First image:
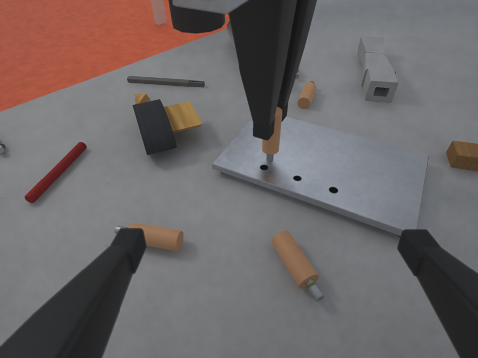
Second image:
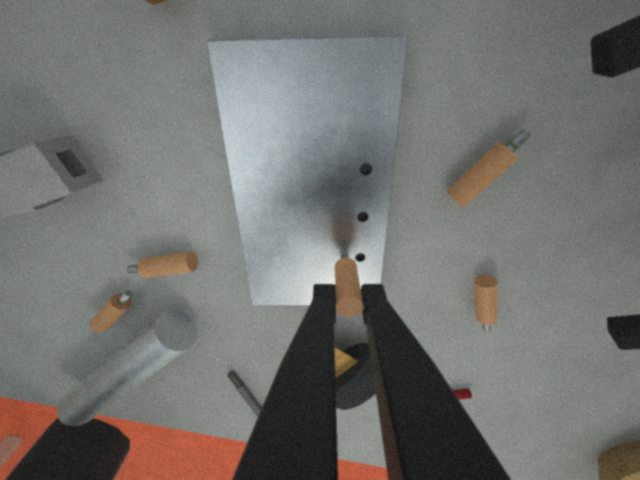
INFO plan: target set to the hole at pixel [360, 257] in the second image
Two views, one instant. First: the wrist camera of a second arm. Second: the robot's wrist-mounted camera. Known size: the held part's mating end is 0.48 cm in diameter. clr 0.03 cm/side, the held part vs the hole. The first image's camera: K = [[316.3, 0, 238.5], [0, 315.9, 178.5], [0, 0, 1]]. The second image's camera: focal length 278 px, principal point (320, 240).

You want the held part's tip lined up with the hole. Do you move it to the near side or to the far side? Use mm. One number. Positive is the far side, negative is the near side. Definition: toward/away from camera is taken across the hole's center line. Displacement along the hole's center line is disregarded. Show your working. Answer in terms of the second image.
The second image: leading end at (344, 257), hole at (360, 257)
The first image: leading end at (269, 159), hole at (264, 167)
Let g be the gap along the axis, d the offset away from the second image's camera, and s the offset to the right in the second image
s ≈ -8.1 mm
In the second image it looks -1.7 mm out along the axis: 0.54 g + 0.84 d + 0.04 s = -1.7
In the first image it looks 5.2 mm out along the axis: 0.74 g + 0.16 d - 0.66 s = 5.2
Solving: g = 0.2 mm, d = -1.8 mm
So: +1.8
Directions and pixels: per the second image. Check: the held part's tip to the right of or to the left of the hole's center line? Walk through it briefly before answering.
Leading end at (344, 257), hole at (360, 257)
Gap along the axis ≈ 0.2 mm
Pushed straight in, it lands at (344, 256)
Its miss has a component of 15.4 px left
Scale that way ≈ 1.9 px/mm
Offset = 15.4 / 1.9 = 8.1 mm
So: left
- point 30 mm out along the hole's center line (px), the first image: (265, 130)
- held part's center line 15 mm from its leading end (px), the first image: (270, 142)
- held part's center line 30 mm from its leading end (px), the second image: (348, 293)
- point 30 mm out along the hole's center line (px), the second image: (367, 294)
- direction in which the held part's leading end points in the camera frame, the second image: [0.03, -0.48, 0.88]
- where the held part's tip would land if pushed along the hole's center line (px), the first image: (269, 160)
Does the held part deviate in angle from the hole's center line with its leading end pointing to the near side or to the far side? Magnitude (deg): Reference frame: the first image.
0 deg
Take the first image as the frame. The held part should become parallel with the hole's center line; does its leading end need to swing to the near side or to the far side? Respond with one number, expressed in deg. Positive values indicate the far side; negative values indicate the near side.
0
